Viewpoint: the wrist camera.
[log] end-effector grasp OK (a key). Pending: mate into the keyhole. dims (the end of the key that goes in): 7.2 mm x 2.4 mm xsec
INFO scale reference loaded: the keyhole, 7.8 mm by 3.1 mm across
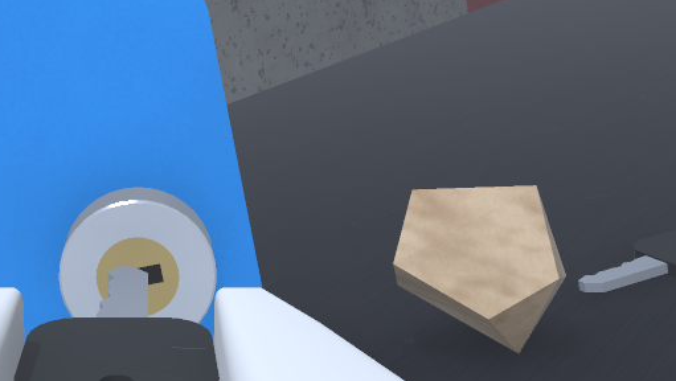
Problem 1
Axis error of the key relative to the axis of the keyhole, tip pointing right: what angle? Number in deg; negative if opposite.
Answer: 0
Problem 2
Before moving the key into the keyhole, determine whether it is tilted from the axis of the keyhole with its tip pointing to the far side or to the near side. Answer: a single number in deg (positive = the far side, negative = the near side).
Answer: 0
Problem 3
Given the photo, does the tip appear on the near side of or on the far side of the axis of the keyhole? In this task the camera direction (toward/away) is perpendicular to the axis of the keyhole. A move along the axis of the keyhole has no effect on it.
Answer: near side
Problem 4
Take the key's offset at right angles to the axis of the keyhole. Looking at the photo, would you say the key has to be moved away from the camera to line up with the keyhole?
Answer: Yes
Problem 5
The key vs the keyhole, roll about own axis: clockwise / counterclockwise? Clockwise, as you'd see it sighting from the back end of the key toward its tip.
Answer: clockwise
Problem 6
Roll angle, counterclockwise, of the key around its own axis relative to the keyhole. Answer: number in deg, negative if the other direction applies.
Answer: -12
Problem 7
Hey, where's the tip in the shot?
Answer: (125, 273)
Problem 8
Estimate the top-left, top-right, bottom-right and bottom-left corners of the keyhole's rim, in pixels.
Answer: (111, 273), (159, 263), (163, 281), (115, 291)
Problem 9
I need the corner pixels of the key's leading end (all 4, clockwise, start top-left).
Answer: (118, 266), (131, 266), (132, 281), (118, 281)
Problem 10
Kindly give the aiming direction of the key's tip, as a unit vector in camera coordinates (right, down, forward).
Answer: [0.00, -0.16, 0.99]
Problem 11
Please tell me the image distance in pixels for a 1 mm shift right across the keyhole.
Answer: 6.3
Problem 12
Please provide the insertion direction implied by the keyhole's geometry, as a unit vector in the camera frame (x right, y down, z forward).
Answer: [0.00, -0.15, 0.99]
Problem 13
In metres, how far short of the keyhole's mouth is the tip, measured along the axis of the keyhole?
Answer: 0.0035 m
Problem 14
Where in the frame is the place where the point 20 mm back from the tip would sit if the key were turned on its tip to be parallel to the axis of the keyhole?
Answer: (120, 325)
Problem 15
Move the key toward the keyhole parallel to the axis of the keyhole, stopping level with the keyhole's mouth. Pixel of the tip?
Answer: (125, 266)
